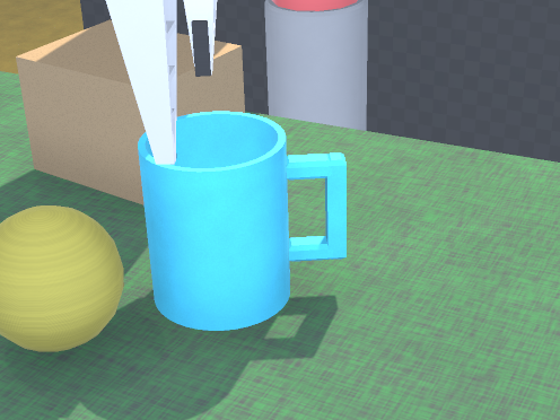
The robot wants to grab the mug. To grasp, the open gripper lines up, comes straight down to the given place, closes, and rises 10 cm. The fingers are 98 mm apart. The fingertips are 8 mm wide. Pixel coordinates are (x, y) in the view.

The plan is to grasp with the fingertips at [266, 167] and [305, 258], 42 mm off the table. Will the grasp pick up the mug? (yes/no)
yes
